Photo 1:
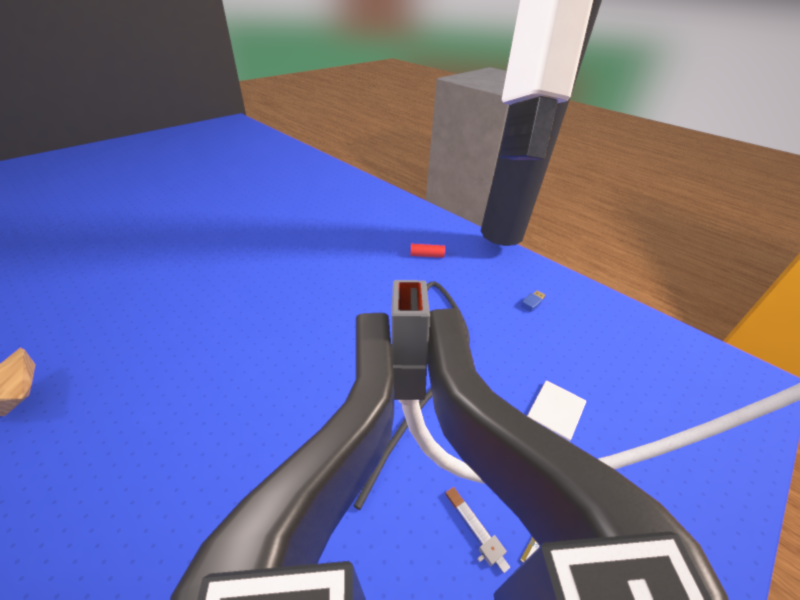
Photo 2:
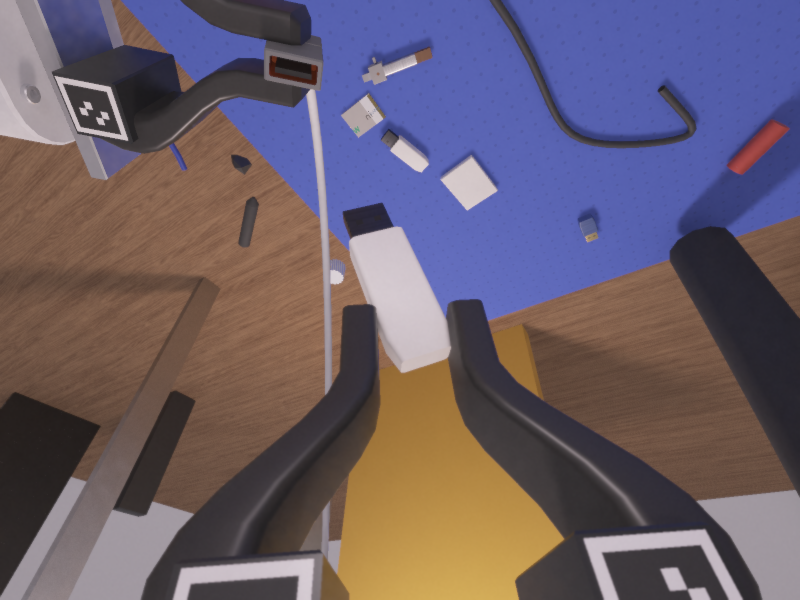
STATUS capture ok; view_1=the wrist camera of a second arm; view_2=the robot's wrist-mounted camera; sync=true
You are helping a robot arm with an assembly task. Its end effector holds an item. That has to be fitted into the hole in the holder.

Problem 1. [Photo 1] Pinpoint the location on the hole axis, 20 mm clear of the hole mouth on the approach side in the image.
[411, 204]

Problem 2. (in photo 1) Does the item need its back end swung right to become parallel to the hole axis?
No

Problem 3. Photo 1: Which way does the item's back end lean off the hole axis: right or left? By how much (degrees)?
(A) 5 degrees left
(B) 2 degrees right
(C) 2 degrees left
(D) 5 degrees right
D

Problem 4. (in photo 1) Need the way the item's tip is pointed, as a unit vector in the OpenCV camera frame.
[-0.13, 0.95, 0.29]

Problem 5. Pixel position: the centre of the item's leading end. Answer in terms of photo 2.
[362, 211]

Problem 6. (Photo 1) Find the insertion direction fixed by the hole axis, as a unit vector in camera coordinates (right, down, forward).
[0.00, 0.86, 0.50]

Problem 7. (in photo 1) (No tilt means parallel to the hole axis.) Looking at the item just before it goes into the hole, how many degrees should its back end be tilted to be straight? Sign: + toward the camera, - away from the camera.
+14°

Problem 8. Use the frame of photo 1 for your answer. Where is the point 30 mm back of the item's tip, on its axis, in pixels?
[553, 7]

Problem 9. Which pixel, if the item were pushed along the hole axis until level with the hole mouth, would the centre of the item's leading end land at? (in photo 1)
[506, 256]

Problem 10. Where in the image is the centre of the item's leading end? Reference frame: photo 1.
[521, 158]

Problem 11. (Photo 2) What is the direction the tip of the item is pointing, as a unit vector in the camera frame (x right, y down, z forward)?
[-0.34, -0.80, 0.49]

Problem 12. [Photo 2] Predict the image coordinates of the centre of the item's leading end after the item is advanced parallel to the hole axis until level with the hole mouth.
[355, 169]

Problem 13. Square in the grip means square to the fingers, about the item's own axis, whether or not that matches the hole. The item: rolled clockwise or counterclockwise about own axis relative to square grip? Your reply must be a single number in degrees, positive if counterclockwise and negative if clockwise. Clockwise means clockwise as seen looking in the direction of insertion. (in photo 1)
-2

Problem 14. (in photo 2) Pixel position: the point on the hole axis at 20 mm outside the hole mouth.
[291, 99]

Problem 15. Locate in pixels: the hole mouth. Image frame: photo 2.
[293, 70]

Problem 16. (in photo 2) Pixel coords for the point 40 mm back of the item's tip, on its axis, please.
[412, 327]

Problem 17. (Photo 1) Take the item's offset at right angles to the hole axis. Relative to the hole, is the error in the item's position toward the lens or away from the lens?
Away from the lens

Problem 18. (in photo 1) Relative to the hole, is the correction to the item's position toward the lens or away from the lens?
Toward the lens

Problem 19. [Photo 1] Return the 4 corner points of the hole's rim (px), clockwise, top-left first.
[398, 281], [420, 282], [423, 311], [397, 310]

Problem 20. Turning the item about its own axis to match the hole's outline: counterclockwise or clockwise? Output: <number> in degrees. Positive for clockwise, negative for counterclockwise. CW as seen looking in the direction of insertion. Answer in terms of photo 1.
15

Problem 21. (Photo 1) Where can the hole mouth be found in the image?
[410, 295]

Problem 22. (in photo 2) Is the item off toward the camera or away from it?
away

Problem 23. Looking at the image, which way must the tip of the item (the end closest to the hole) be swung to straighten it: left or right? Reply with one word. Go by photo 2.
right

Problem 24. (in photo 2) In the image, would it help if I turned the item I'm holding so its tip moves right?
Yes
